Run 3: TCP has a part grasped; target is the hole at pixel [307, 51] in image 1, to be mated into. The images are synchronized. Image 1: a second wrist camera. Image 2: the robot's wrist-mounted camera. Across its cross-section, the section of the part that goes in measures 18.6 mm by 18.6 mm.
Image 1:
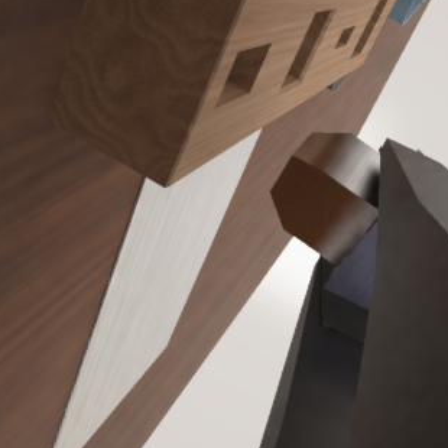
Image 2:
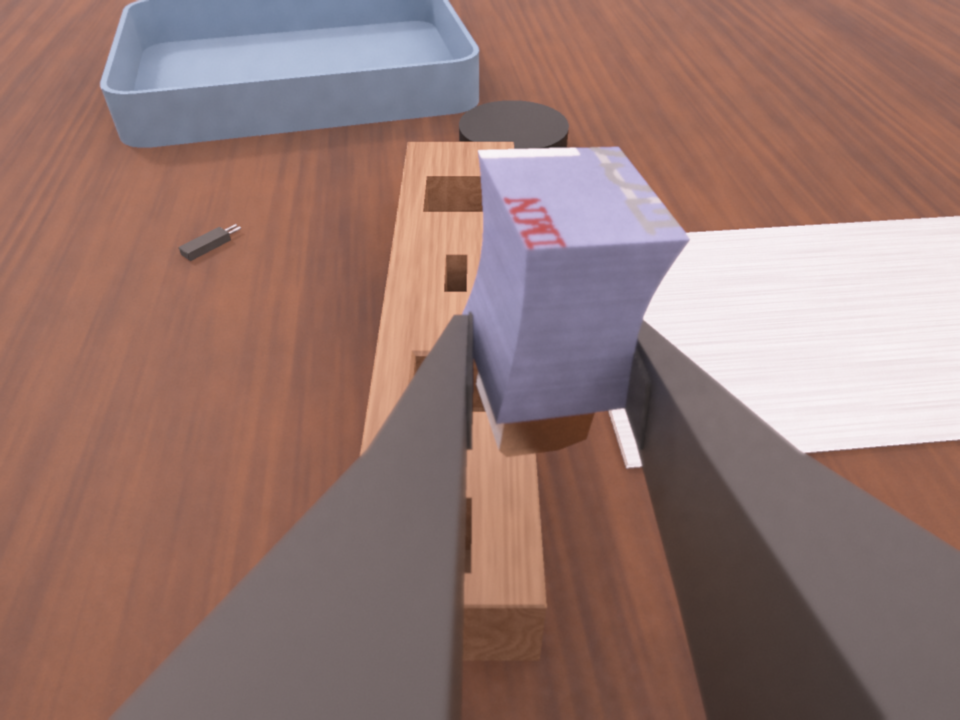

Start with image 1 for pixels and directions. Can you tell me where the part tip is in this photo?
(290, 161)

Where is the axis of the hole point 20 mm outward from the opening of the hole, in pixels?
(377, 90)

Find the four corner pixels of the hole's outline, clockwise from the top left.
(315, 15), (334, 11), (301, 81), (279, 92)

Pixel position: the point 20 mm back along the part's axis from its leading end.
(365, 214)

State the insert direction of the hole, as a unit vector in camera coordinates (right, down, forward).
[-0.86, -0.50, 0.04]

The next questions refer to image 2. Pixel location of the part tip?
(525, 433)

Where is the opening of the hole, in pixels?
(451, 380)

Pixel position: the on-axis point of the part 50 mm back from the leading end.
(567, 239)

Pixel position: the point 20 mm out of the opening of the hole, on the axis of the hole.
(449, 321)

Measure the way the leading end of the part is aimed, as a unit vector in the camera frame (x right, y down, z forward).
[-0.10, 0.72, 0.68]

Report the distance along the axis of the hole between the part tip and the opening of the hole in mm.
12.7 mm

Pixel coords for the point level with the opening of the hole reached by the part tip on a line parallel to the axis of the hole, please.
(522, 469)

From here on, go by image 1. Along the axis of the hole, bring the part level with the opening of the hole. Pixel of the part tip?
(241, 133)

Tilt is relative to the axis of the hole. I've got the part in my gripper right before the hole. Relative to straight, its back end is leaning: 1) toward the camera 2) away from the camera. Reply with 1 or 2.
2

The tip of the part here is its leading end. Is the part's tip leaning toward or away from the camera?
It's leaning toward the camera.

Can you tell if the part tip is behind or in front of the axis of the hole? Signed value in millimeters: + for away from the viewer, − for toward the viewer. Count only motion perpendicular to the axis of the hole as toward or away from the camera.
-22.8

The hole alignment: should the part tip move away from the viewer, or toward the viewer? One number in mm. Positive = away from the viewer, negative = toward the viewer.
22.8

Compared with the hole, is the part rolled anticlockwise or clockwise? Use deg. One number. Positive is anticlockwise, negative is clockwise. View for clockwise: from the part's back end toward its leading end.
14

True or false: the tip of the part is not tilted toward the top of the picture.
False

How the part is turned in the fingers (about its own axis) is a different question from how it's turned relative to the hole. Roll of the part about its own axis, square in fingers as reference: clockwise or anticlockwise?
Anticlockwise

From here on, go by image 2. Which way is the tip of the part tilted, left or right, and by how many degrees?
Left, 6 degrees

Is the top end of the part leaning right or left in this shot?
Right.

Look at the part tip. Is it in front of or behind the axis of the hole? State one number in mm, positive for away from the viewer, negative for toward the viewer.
-28.4

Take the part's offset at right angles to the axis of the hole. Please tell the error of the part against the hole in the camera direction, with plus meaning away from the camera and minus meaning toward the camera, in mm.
-28.4 mm
